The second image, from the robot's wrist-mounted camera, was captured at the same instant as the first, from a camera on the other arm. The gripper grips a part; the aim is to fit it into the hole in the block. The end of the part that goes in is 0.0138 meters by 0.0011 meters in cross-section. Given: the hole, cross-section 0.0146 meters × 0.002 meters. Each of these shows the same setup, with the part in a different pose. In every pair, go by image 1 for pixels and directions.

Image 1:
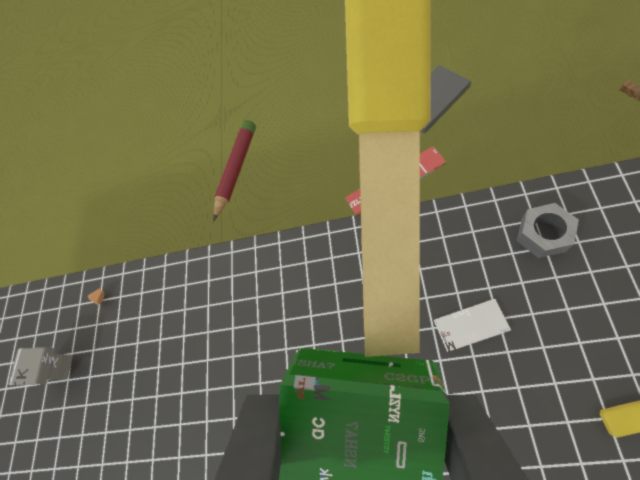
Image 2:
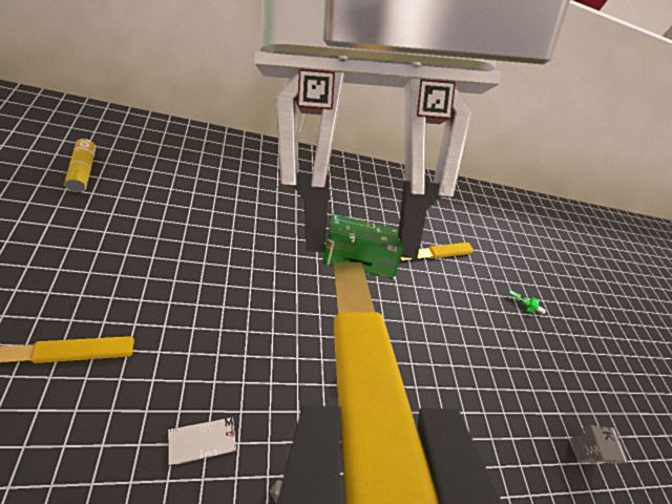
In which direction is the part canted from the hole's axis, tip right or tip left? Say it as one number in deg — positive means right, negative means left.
4
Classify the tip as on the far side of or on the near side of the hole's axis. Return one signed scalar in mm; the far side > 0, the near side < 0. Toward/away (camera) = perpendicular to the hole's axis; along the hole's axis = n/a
1.1
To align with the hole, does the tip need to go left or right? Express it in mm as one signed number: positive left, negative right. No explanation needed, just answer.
5.1
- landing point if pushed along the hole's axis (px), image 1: x=391, y=362
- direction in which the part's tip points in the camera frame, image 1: [0.04, 0.99, 0.16]

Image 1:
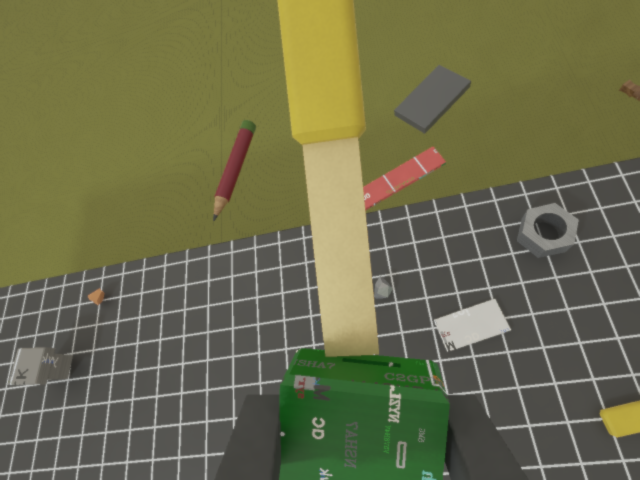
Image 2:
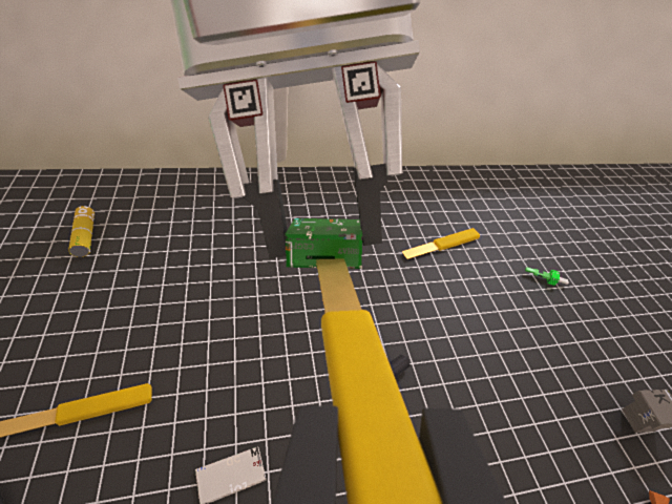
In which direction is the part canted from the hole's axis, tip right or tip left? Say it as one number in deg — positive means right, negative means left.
8
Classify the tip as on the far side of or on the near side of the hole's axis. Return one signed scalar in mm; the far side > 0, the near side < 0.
0.8
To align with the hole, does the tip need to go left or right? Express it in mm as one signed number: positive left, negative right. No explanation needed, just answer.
-4.9
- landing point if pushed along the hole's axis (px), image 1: x=352, y=359
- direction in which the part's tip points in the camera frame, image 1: [0.10, 0.99, 0.06]

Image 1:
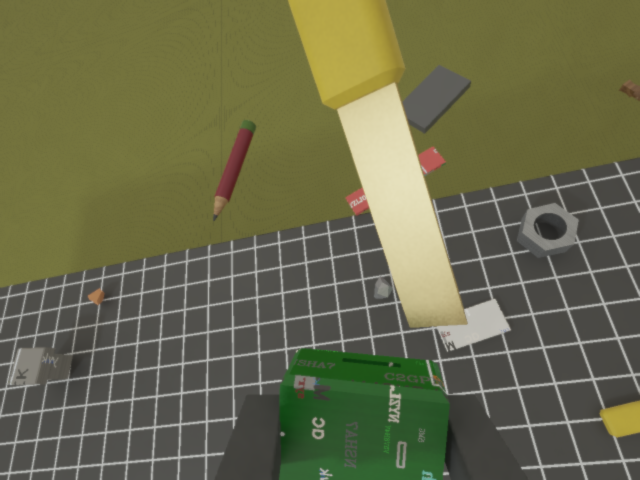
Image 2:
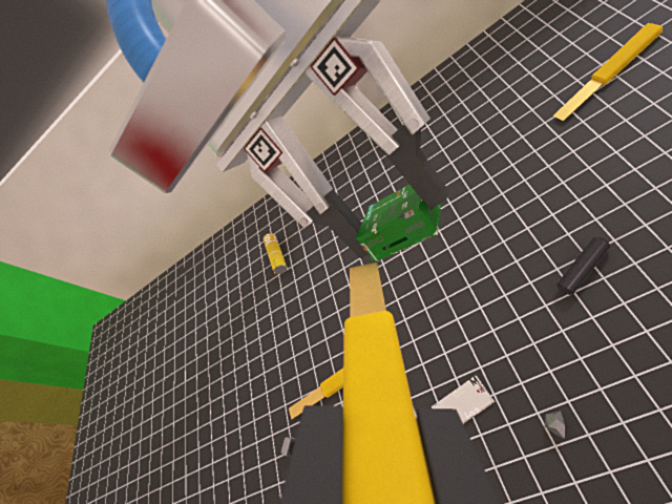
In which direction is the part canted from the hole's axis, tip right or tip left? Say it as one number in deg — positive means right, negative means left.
20
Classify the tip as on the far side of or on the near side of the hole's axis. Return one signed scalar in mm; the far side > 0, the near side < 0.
-1.0
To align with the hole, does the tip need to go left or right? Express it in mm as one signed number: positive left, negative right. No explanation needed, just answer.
15.2
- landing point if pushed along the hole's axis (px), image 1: x=433, y=373
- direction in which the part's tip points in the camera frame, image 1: [0.33, 0.93, 0.17]

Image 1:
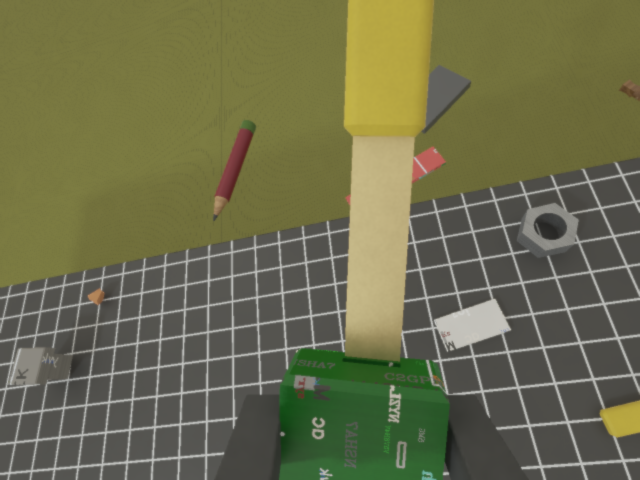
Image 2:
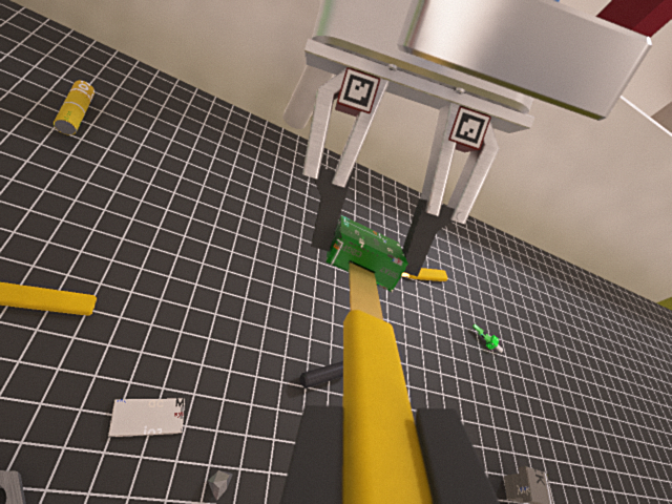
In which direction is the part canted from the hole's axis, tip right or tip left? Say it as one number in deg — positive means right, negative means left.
0
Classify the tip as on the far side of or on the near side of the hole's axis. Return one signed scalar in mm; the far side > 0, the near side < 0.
0.2
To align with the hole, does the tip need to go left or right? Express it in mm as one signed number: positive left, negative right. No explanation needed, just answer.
0.1
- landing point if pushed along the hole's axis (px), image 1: x=371, y=362
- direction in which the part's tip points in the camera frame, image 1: [-0.03, 0.99, 0.17]

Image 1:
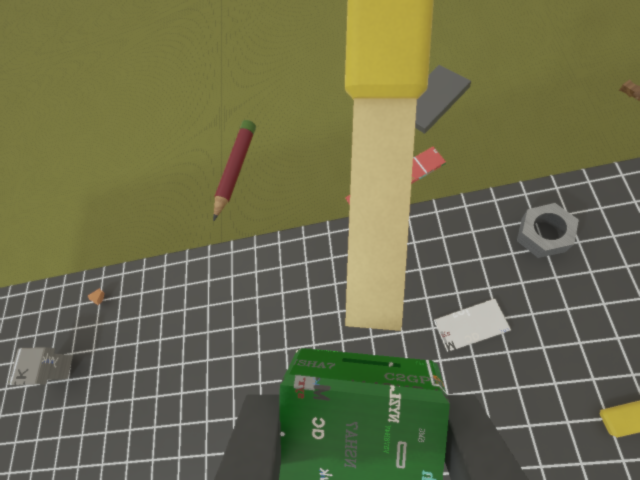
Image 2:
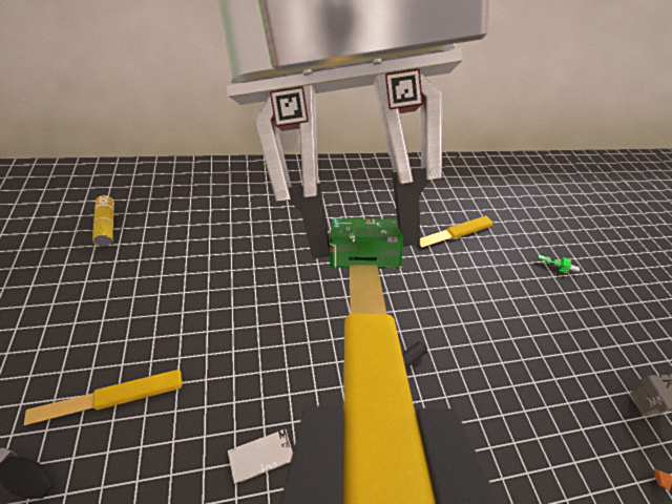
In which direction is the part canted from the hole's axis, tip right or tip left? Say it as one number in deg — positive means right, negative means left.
0
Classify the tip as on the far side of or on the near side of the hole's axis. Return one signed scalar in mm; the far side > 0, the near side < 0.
0.0
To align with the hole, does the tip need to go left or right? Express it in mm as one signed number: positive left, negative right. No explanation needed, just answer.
0.0
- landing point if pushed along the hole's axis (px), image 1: x=371, y=362
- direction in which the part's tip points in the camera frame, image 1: [-0.03, 0.99, 0.17]
